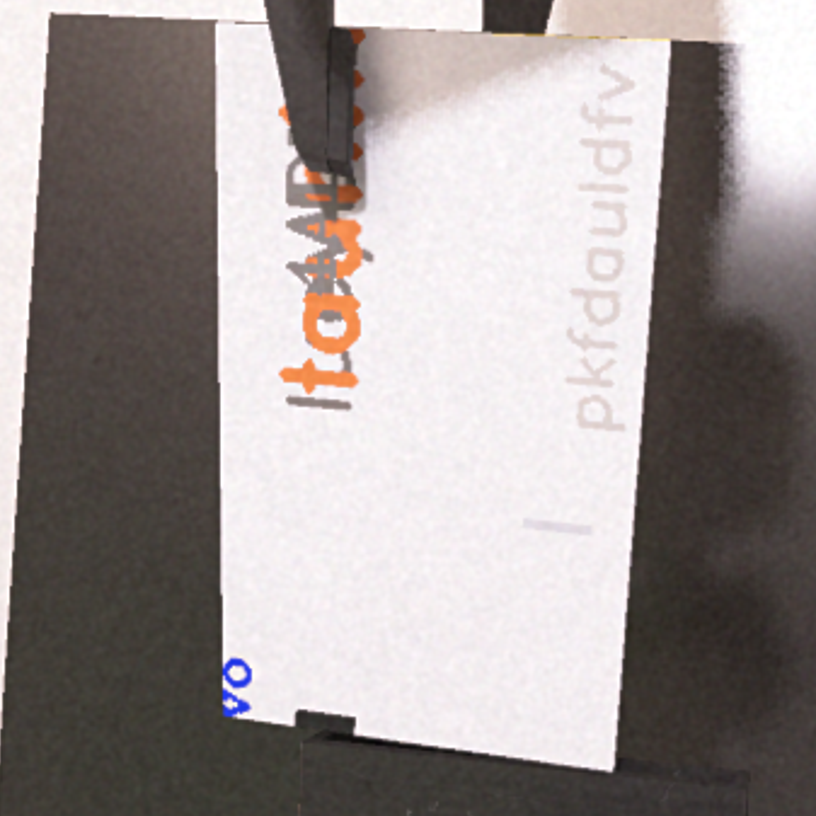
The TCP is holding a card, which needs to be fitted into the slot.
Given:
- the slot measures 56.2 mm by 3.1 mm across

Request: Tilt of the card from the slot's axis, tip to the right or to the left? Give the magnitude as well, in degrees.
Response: 0°
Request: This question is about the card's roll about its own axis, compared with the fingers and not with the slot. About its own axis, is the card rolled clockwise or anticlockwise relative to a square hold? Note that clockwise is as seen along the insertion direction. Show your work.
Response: Across its tip, its midline runs from [235, 716] to [602, 769]
Square in the fingers, that would run from [197, 747] to [604, 738]
So it's rolled about 23° clockwise
Answer: clockwise
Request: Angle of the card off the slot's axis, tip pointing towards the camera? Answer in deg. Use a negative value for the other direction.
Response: -6
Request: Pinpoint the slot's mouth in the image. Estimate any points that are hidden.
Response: [524, 756]
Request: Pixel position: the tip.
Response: [413, 742]
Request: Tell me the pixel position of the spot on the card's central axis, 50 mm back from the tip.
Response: [426, 356]
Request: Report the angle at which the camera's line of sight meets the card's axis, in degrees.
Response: 67°
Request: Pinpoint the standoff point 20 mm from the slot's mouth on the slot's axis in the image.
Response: [530, 608]
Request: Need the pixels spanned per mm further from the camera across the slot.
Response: 2.5
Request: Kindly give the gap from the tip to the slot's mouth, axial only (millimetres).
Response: 1.3 mm
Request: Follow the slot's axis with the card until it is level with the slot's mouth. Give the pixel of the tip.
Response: [413, 752]
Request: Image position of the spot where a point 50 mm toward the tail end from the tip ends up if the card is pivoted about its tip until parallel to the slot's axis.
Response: [425, 359]
